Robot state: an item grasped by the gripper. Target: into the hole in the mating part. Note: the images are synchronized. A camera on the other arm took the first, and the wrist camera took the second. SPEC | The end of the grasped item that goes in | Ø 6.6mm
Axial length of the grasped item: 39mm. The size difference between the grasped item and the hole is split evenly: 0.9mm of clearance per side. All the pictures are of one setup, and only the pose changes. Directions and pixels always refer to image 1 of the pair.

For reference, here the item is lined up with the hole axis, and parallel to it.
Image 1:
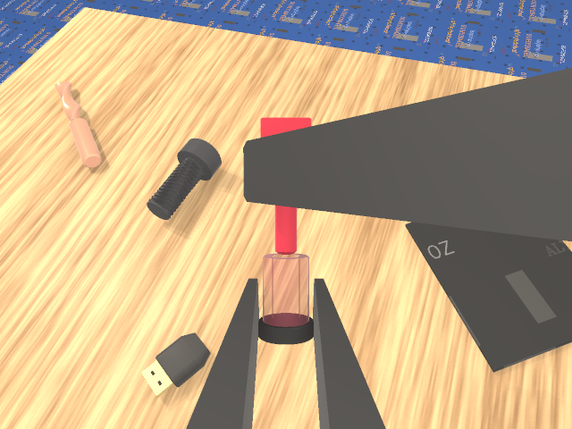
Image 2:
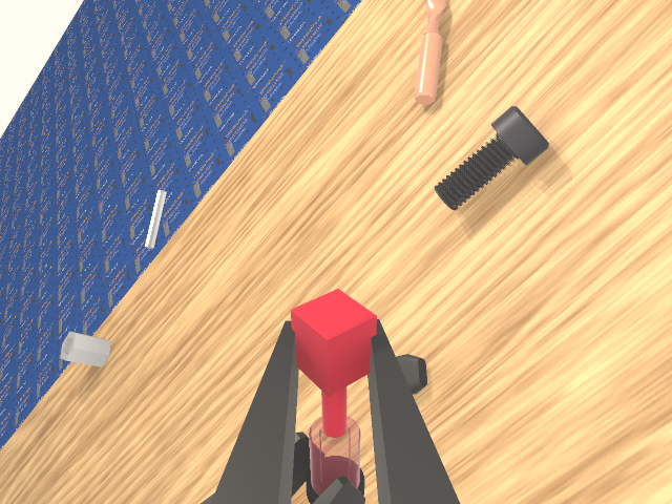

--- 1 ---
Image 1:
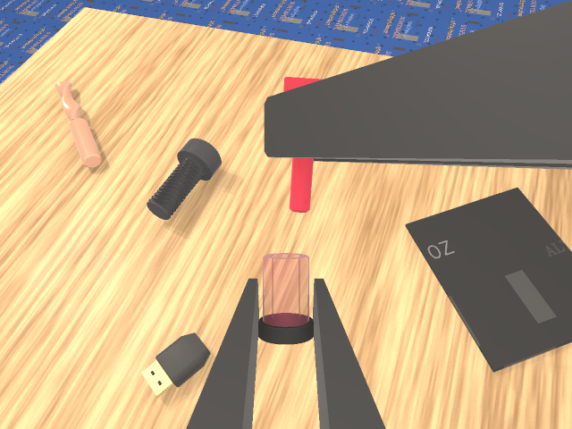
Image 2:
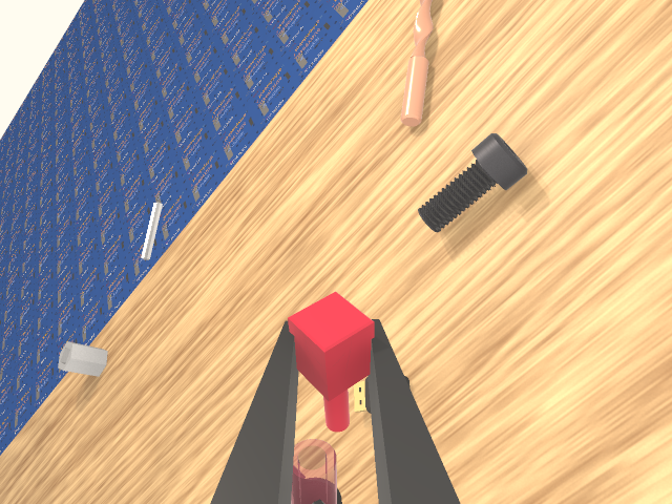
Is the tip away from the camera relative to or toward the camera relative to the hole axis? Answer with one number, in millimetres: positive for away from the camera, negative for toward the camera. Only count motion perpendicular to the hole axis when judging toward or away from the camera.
6.2

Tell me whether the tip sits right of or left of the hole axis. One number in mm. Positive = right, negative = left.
4.1

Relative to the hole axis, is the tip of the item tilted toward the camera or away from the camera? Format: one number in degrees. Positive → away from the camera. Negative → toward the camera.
6
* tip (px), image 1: (299, 211)
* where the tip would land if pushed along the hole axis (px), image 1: (299, 253)
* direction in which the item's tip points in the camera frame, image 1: [-0.06, 0.99, 0.15]

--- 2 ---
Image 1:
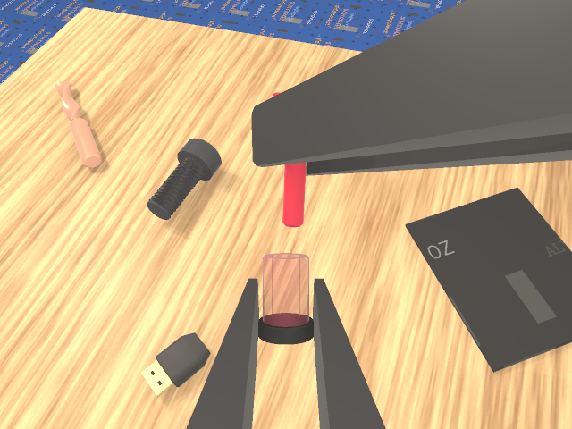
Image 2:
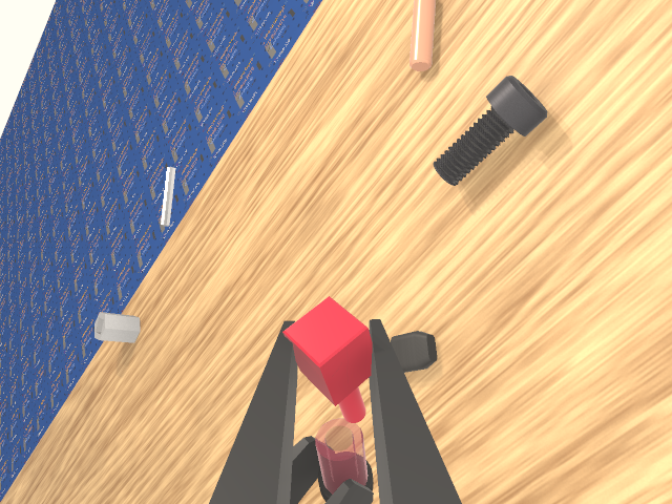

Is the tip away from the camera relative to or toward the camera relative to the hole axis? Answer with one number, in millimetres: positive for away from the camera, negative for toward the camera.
5.1

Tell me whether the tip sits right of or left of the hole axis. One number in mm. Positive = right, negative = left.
2.1

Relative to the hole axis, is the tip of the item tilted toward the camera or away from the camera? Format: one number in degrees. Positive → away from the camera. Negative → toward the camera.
10
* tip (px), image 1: (292, 225)
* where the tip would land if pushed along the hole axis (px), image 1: (292, 253)
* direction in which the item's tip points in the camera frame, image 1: [-0.04, 0.98, 0.22]

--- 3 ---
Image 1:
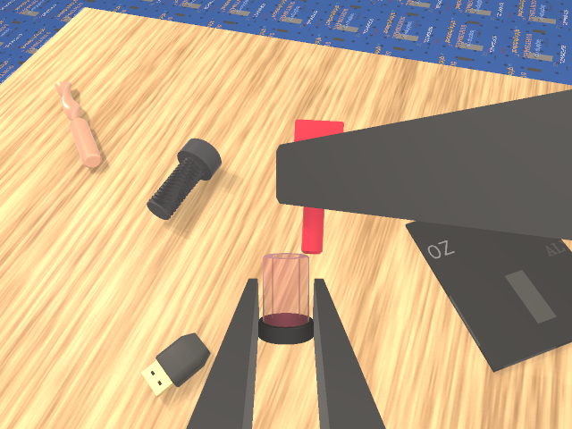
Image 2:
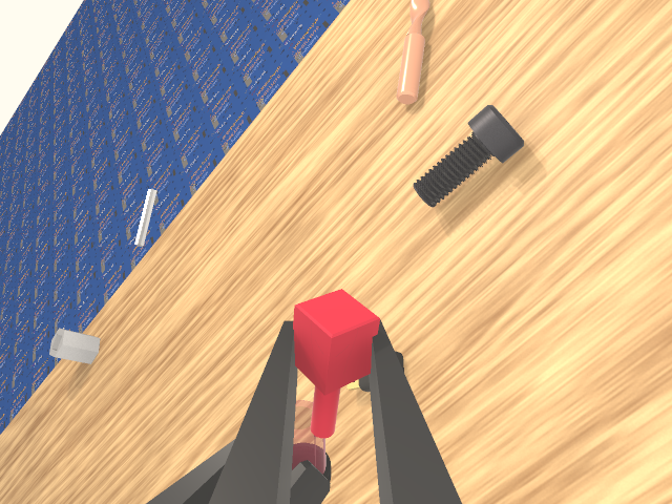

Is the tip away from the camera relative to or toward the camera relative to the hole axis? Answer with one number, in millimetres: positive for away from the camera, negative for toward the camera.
2.1

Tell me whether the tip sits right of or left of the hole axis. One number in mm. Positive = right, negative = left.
7.8

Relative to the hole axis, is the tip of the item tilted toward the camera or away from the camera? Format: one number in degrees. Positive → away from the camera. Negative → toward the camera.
-5
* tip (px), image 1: (311, 253)
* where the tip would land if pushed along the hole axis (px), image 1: (311, 255)
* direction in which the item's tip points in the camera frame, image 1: [-0.05, 1.00, -0.04]

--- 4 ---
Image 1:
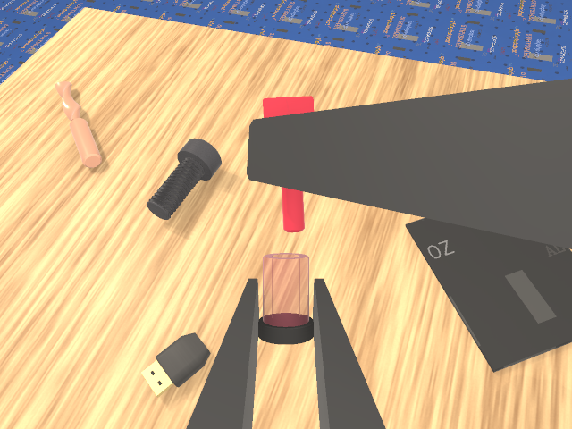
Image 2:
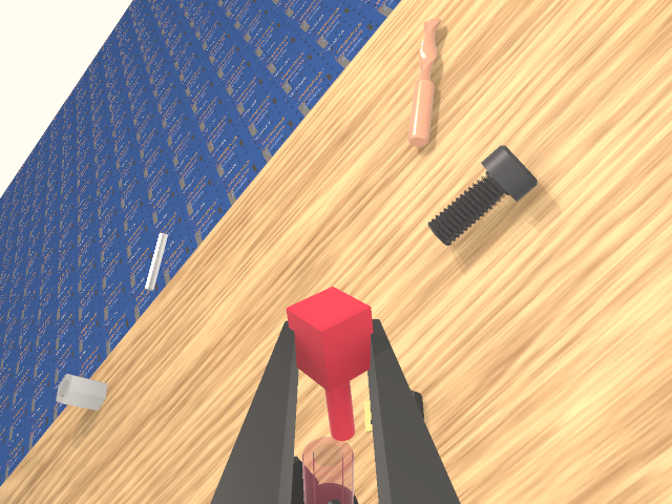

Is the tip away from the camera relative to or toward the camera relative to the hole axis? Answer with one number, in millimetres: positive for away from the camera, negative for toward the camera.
3.3

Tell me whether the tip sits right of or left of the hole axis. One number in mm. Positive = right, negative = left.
2.5

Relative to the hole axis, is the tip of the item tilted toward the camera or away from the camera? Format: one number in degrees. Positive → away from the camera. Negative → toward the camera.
4
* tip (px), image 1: (294, 231)
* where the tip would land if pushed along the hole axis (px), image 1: (294, 254)
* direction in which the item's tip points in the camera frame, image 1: [0.05, 0.99, 0.12]

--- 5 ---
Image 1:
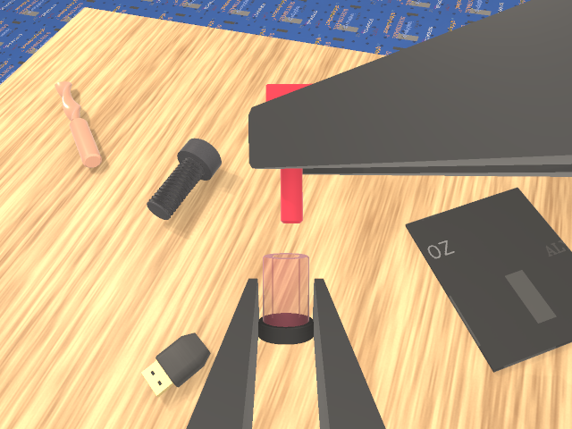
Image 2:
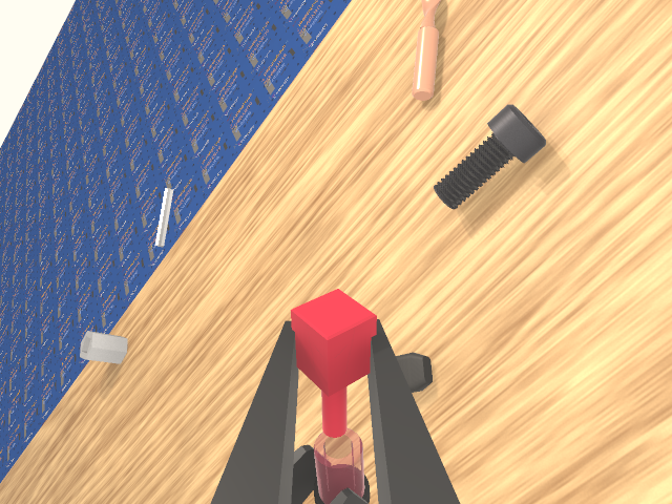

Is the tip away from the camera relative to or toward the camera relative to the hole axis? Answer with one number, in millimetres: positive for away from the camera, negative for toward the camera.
-1.9

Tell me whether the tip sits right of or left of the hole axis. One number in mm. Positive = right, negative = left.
1.7

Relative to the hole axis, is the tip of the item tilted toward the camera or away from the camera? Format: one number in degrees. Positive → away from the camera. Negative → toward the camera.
-4
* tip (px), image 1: (291, 223)
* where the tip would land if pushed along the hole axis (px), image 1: (291, 256)
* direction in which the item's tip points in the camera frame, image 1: [0.01, 1.00, -0.01]
